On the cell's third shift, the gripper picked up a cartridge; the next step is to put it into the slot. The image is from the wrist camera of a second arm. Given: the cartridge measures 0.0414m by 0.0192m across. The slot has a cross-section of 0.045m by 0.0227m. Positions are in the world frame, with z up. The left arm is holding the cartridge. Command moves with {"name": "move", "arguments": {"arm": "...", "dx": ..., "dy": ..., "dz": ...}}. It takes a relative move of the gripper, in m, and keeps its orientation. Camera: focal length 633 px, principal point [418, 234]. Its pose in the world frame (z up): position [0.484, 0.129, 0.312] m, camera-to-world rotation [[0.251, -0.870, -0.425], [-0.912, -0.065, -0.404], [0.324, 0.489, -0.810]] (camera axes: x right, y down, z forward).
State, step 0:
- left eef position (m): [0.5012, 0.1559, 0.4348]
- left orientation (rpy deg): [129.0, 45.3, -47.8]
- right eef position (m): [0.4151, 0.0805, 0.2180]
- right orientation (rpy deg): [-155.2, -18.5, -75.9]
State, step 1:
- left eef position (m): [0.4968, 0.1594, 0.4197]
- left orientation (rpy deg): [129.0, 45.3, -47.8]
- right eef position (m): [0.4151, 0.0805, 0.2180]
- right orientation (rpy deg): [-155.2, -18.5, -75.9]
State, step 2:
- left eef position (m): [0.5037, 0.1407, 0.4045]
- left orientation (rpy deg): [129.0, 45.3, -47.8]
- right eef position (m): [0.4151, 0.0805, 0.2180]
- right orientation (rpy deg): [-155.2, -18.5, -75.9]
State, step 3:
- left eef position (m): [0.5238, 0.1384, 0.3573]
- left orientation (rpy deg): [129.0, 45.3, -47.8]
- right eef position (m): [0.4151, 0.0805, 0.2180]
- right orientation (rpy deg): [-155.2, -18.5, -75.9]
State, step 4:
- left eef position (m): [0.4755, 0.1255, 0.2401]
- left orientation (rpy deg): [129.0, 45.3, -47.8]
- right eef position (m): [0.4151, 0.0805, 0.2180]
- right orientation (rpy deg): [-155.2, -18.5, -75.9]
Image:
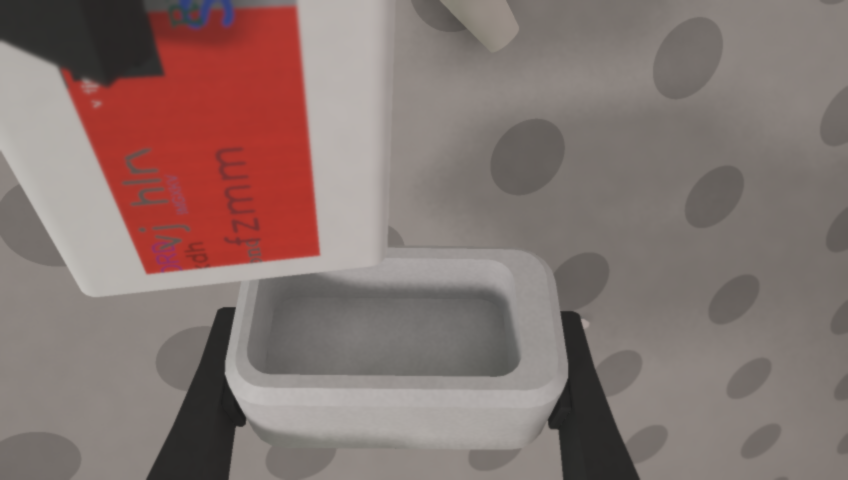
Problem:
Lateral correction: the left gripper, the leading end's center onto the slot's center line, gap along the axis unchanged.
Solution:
{"name": "move", "arguments": {"arm": "left", "dx": 0.0040, "dy": -0.0191, "dz": 0.0083}}

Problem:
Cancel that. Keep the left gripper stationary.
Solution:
{"name": "move", "arguments": {"arm": "left", "dx": 0.0000, "dy": 0.0000, "dz": 0.0000}}

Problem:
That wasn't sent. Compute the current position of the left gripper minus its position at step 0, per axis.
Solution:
[-0.0257, -0.0304, -0.1947]
